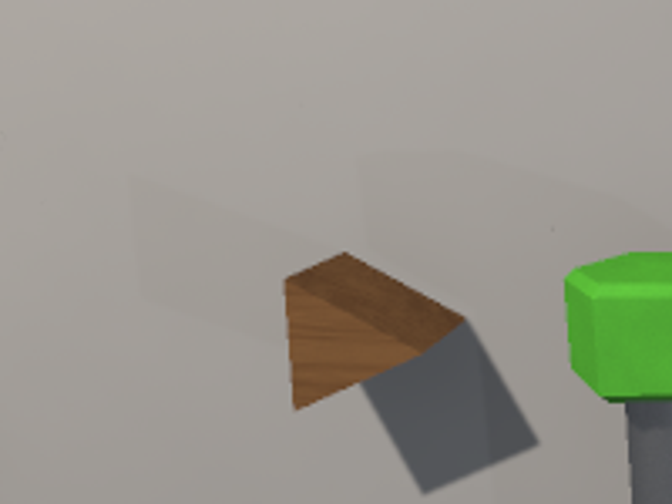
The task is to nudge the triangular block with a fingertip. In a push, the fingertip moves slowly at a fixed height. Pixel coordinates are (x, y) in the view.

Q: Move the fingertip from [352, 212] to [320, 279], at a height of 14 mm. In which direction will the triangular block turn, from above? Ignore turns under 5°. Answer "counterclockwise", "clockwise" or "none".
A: counterclockwise
